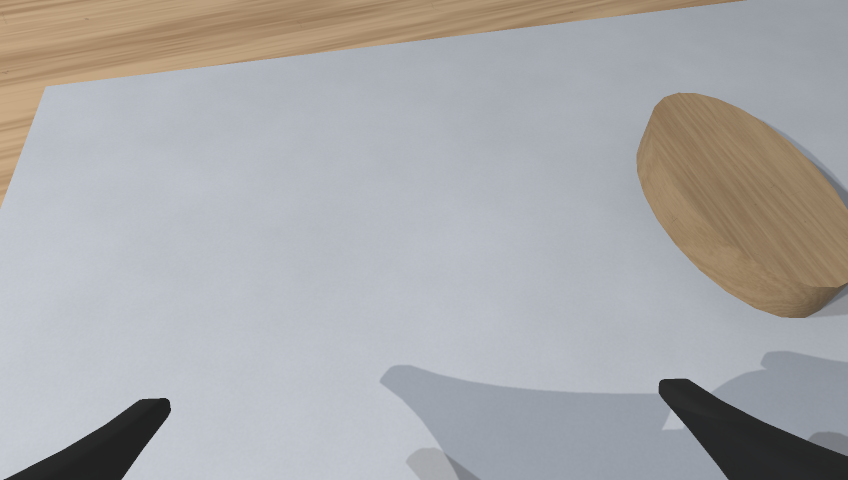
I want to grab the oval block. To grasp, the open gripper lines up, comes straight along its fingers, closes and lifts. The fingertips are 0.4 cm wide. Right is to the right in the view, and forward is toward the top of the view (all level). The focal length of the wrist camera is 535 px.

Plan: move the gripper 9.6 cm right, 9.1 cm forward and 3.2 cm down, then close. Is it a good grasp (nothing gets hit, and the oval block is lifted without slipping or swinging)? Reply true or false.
true
